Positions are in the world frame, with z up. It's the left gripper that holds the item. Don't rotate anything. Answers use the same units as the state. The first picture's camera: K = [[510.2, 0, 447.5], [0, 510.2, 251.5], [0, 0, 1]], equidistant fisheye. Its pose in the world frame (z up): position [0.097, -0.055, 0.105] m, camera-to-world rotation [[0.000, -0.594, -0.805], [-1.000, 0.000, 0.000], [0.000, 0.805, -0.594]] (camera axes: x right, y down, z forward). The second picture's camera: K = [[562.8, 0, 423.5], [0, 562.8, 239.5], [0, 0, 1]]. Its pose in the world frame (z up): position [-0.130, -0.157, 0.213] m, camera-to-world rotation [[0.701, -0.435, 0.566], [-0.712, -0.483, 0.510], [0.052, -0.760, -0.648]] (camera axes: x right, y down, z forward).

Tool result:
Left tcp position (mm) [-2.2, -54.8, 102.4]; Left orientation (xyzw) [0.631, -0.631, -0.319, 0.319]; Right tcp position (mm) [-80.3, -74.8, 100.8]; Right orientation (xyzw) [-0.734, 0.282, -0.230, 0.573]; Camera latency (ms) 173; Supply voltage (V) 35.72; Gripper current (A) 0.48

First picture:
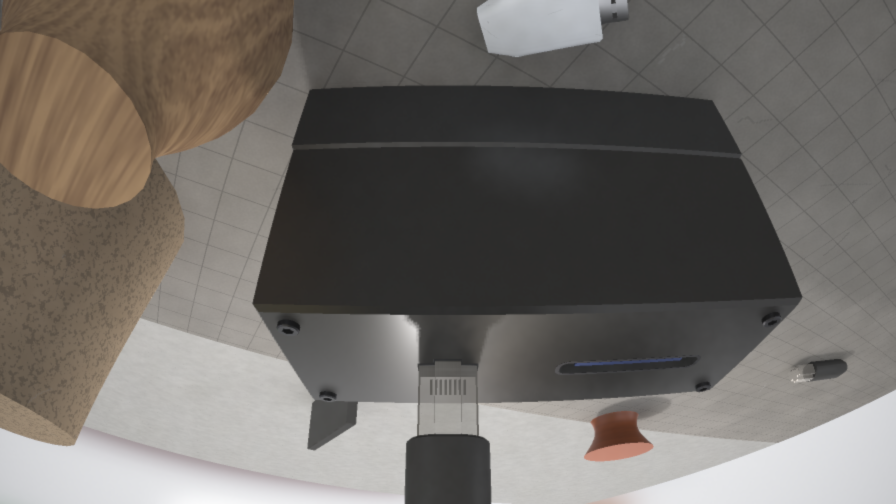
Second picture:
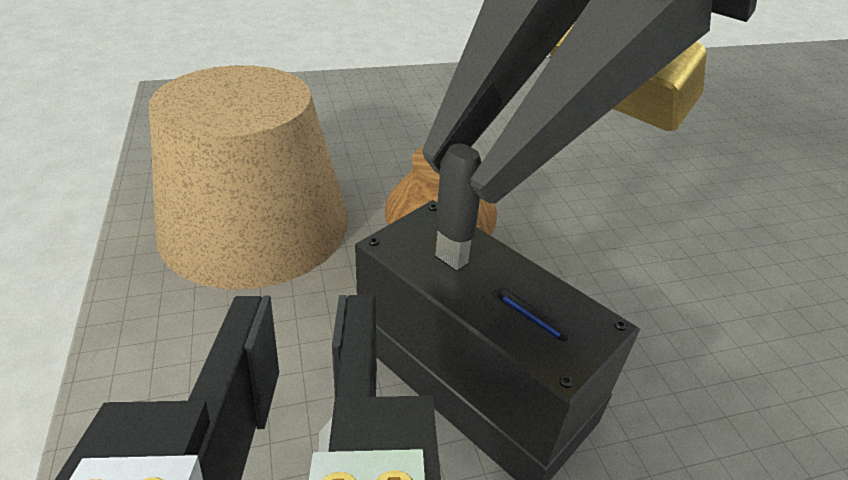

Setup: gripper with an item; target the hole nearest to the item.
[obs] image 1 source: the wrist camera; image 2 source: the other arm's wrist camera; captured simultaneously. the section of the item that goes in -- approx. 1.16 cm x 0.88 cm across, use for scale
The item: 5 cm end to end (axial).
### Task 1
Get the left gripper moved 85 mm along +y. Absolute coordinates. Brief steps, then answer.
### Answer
Now at [-2.2, -54.8, 102.4]
Move by [0.0, 85.0, 0.0]
x: -2.2 + 0.0 = -2.2
y: -54.8 + 85.0 = 30.2
z: 102.4 + 0.0 = 102.4
=> [-2.2, 30.2, 102.4]
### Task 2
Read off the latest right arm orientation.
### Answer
[-0.734, 0.282, -0.230, 0.573]
